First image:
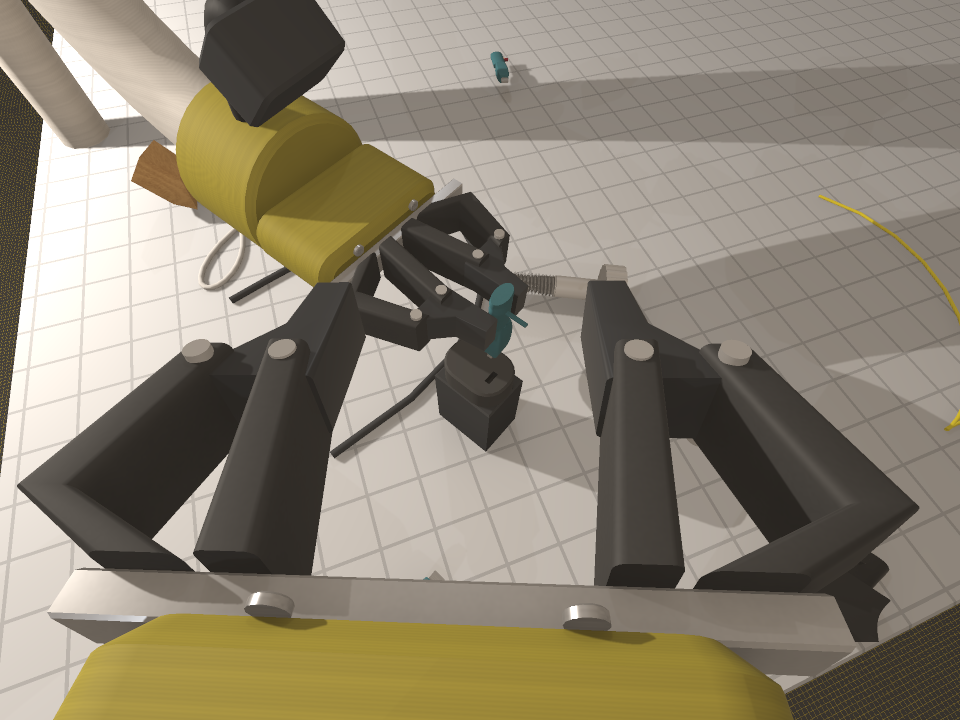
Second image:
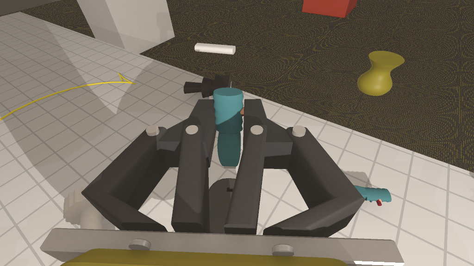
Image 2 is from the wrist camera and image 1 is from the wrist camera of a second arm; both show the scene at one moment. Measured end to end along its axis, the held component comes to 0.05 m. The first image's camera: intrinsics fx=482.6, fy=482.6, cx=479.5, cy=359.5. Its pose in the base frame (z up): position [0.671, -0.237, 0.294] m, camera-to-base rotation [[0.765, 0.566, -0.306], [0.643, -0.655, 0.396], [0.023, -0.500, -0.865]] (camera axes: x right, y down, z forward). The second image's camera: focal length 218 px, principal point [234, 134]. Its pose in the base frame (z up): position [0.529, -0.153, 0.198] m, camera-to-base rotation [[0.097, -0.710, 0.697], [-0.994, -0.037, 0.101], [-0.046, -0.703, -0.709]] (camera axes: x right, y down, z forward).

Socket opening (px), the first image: [491, 377]
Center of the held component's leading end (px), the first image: [493, 352]
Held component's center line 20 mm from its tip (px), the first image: [496, 332]
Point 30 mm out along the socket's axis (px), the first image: [494, 347]
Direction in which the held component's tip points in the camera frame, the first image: [-0.04, 0.44, 0.90]
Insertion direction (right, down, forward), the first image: [-0.02, 0.50, 0.87]
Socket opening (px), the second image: [232, 189]
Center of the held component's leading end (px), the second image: [230, 166]
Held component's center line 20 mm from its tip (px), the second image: [229, 142]
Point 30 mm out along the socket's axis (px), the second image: [229, 162]
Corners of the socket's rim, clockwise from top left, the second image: [227, 187], [238, 188], [237, 192], [226, 191]
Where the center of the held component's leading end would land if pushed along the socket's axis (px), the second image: [232, 189]
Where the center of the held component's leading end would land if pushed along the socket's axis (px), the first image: [491, 377]

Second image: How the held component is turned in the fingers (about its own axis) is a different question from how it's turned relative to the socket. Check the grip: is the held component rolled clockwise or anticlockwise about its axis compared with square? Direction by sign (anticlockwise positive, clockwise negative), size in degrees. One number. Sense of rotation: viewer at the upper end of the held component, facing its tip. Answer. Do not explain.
0

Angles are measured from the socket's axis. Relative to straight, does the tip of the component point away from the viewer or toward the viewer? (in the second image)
toward

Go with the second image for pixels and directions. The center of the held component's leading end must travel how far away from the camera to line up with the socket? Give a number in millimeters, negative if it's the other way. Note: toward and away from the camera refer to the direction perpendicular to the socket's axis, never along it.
0.1

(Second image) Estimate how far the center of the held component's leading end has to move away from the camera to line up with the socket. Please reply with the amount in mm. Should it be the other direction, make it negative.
0.1

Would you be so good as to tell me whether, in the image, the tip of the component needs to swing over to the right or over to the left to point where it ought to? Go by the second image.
It needs to swing 3° over to the right.

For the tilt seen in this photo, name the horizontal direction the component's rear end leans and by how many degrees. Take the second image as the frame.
Right, 3°
